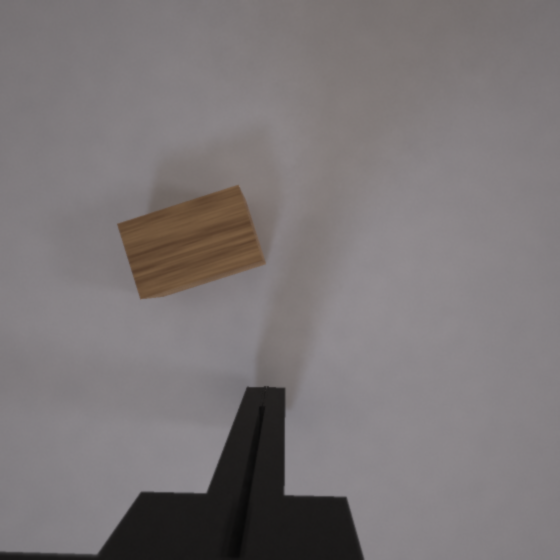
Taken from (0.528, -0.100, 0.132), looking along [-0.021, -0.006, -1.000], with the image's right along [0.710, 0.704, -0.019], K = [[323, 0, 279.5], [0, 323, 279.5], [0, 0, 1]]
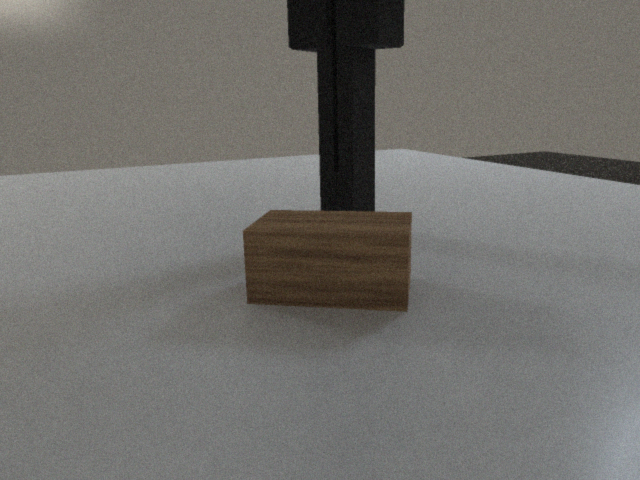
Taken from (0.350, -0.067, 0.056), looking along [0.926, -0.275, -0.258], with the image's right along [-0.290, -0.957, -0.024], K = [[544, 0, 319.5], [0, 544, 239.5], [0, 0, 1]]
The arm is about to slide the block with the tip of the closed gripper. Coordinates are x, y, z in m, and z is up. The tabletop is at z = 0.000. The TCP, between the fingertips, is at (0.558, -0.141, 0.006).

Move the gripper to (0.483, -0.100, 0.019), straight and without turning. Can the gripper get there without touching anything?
No.
